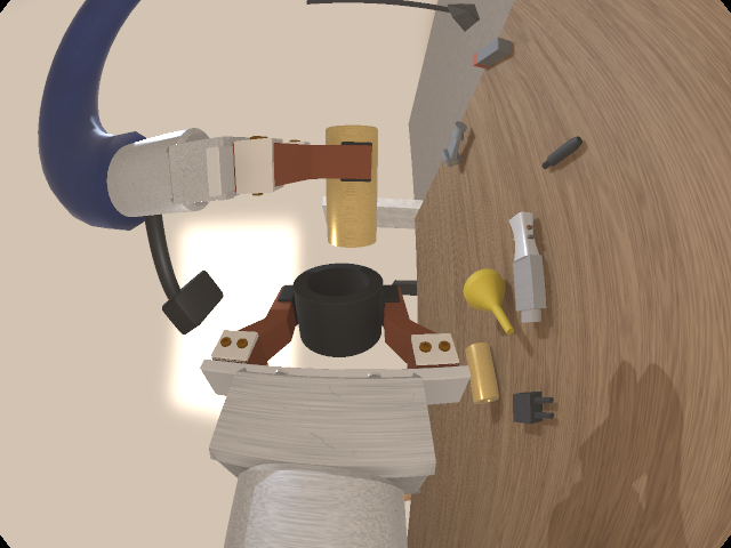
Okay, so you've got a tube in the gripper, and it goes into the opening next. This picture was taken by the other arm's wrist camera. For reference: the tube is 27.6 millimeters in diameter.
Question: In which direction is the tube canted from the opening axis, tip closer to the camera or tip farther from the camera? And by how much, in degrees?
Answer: 1° closer
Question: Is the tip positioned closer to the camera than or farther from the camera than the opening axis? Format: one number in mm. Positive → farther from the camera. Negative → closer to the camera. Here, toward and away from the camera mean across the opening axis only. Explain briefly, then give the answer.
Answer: Tip at (352, 239), opening at (338, 280)
Gap along the axis ≈ 13.6 mm
Pushed straight in, it lands at (352, 262)
Its miss has a component of 17.9 px farther from the camera
Scale that way ≈ 0.76 px/mm
Offset = 17.9 / 0.76 = 23.6 mm
Answer: 23.6
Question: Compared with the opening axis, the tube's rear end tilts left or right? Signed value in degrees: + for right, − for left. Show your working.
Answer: Tip at (352, 239)
50 mm back along its center line: (351, 150)
If it were straight, that would be at (350, 150)
The difference has a component of 0.9 px right
At about 1.91 px/mm, that's 0.9 / 1.91 = 0.5 mm
Its rear end leans asin(0.5 / 50) = 1° that way, so its tip points left
Answer: 1
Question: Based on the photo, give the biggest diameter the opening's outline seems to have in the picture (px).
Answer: 63
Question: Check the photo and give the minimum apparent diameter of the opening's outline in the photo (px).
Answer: 28
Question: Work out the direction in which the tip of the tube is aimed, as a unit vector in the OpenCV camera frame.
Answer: [-0.01, 0.91, 0.41]
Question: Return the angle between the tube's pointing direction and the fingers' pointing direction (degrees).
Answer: 89
